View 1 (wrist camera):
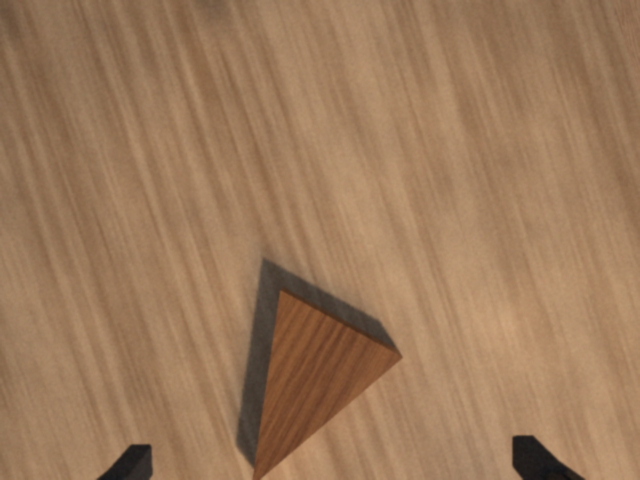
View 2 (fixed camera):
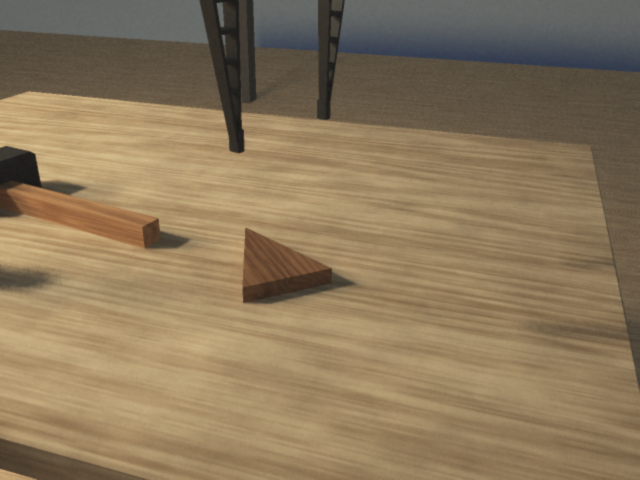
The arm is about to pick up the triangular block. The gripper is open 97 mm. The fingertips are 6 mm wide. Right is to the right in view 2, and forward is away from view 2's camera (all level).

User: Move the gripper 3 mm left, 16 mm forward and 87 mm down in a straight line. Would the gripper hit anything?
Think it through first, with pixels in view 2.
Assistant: Path of the gripper's tip: (283, 133) to (282, 231)
Height above the table: 128 mm to 42 mm
Nothing is in the way.
Answer: No.
